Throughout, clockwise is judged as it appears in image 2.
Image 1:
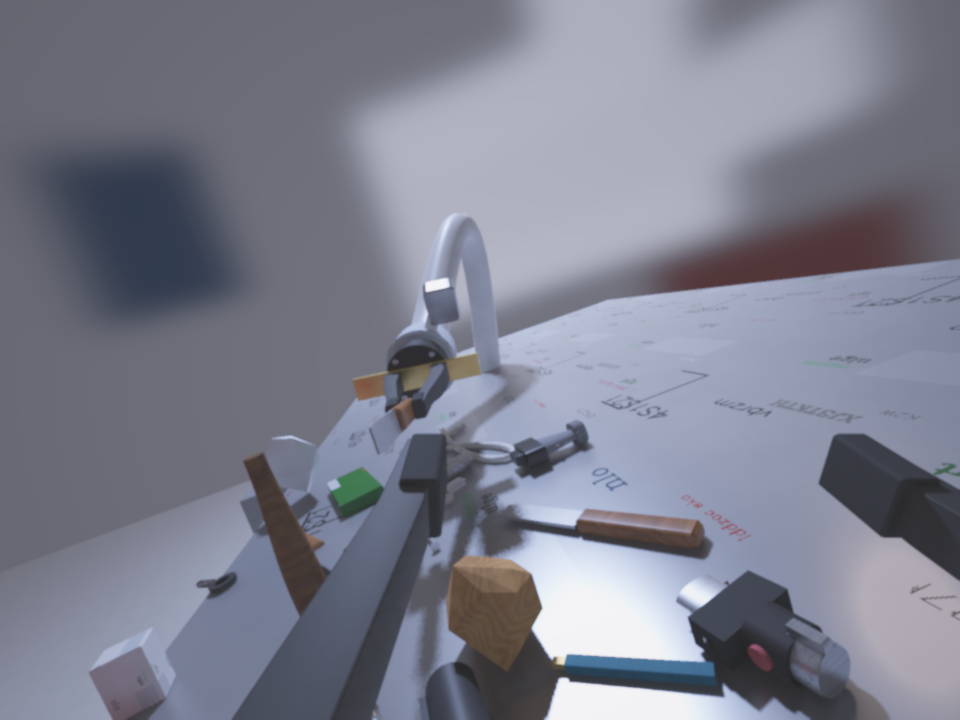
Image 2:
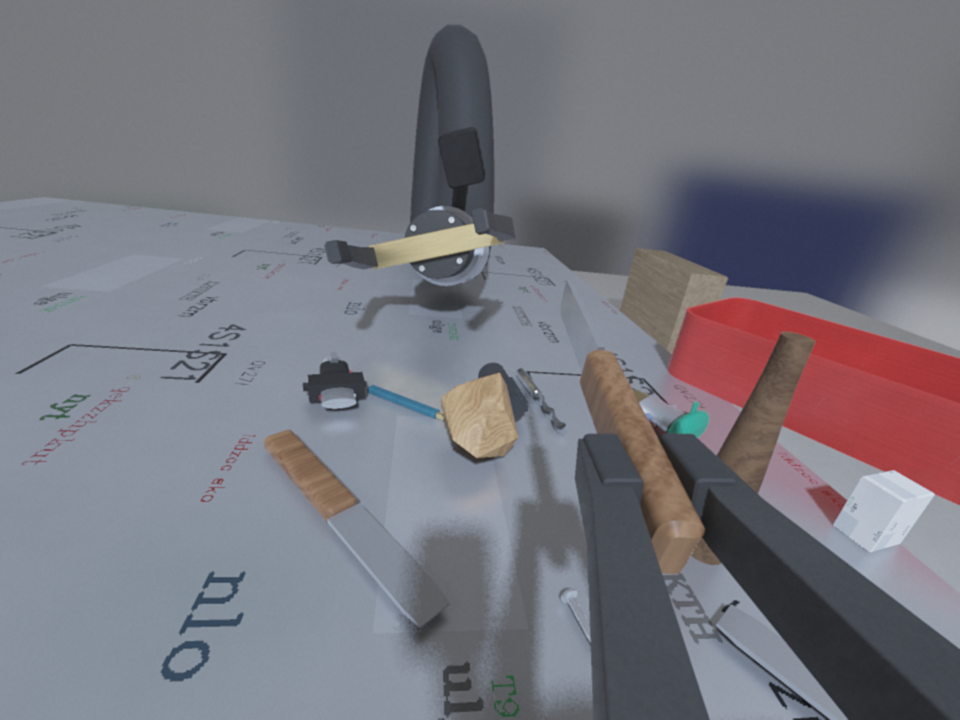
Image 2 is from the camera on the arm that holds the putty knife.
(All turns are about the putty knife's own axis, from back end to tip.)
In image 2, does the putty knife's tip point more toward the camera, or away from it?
Away

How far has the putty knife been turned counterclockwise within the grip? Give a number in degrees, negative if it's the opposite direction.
-7

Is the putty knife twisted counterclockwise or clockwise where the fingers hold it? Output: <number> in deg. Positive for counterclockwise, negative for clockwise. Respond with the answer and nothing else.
-7
